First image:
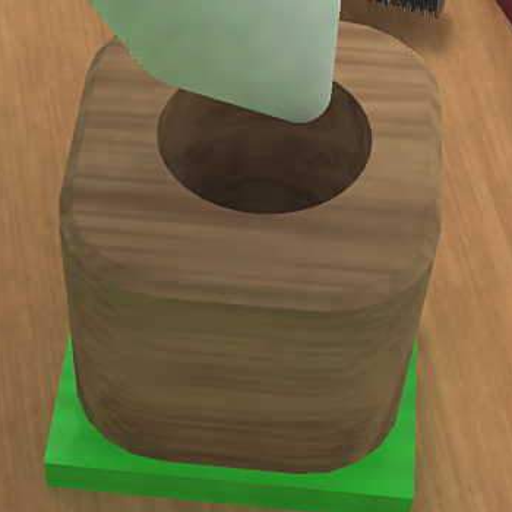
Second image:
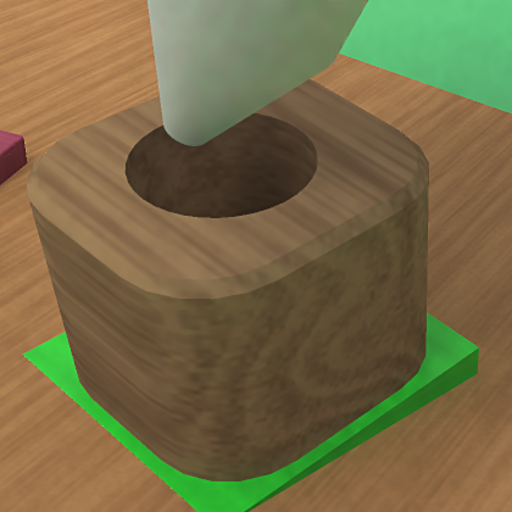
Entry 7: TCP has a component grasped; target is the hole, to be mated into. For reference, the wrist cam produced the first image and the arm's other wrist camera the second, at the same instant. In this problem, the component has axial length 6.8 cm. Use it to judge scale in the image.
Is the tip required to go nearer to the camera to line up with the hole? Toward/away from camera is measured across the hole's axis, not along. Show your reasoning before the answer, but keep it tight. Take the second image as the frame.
The second image: tip at x=186, y=128, hole at x=222, y=161
The first image: tip at x=305, y=99, hole at x=264, y=134
Let g be the gap along the axis, d the offset away from the second image's camera, and s the offset to the right in the second image
s ≈ -3.7 mm
In the second image it looks 4.2 mm out along the axis: 0.83 g + 0.56 d + 0.01 s = 4.2
In the first image it looks 3.7 mm out along the axis: 0.72 g - 0.39 d - 0.58 s = 3.7
Solving: g = 3.5 mm, d = 2.4 mm
Answer: yes
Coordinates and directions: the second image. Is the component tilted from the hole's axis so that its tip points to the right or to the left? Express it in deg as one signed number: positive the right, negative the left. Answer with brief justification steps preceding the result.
Tip at x=186, y=128
10 mm back along its center line: x=215, y=68
If it were straight, that would be at x=174, y=52
The difference has a component of 37.9 px to the right
At about 9.11 px/mm, that's 37.9 / 9.11 = 4.2 mm
Its tail end leans asin(4.2 / 10) = 25° that way, so its tip points to the left
Answer: -25
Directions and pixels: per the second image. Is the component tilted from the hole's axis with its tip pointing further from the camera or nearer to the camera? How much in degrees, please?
13 degrees further
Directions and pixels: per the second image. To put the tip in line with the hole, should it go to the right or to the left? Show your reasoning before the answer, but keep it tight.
Tip at x=186, y=128, hole at x=222, y=161
Gap along the axis ≈ 3.5 mm
Pushed straight in, it lands at x=190, y=153
Its miss has a component of 31.5 px to the left
Scale that way ≈ 8.53 px/mm
Offset = 31.5 / 8.53 = 3.7 mm
Answer: right
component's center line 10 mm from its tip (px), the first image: x=270, y=45
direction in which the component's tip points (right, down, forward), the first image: [0.42, 0.33, 0.84]
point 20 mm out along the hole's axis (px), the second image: x=202, y=6
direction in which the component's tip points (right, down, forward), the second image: [-0.52, 0.56, 0.65]
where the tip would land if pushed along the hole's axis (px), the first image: x=303, y=124
